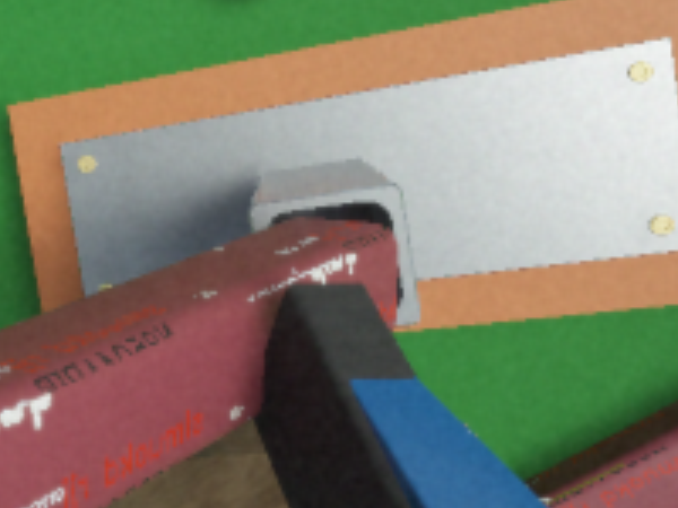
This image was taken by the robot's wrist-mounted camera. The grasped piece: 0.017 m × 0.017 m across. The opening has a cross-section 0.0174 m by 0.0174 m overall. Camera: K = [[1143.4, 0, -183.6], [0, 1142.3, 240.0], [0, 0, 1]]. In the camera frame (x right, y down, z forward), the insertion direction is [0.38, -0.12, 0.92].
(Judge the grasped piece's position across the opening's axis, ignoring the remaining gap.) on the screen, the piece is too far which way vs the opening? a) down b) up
a
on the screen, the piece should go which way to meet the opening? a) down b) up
b
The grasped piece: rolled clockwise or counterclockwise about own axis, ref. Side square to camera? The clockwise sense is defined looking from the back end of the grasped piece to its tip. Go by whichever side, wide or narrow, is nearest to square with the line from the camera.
Clockwise
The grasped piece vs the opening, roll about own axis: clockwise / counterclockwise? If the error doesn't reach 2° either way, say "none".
Clockwise
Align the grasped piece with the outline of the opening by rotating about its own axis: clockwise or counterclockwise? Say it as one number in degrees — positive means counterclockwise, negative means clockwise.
10
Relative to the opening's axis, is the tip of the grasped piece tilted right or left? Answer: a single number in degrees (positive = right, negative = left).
24
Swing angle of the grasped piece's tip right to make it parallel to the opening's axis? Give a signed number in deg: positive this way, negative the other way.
-24
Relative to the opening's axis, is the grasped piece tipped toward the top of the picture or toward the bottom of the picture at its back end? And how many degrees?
6° down
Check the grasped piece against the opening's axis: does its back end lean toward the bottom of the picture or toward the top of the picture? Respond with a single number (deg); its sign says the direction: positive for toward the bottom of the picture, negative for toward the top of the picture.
6
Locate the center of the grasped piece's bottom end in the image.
(335, 277)
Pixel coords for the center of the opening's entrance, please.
(333, 263)
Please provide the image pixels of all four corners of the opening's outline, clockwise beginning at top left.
(262, 214), (388, 197), (406, 313), (279, 327)
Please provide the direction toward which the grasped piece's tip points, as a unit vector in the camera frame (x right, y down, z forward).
[0.72, -0.18, 0.67]
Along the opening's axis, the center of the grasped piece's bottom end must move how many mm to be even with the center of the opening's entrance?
Can't tell exactly from nearly end-on: probably 0 to 18 mm. A side view would help.
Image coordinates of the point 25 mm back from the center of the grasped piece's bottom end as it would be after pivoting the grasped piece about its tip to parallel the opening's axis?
(343, 306)
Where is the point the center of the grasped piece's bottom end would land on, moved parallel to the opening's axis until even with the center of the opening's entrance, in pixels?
(333, 272)
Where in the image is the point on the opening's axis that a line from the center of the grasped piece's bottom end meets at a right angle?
(334, 268)
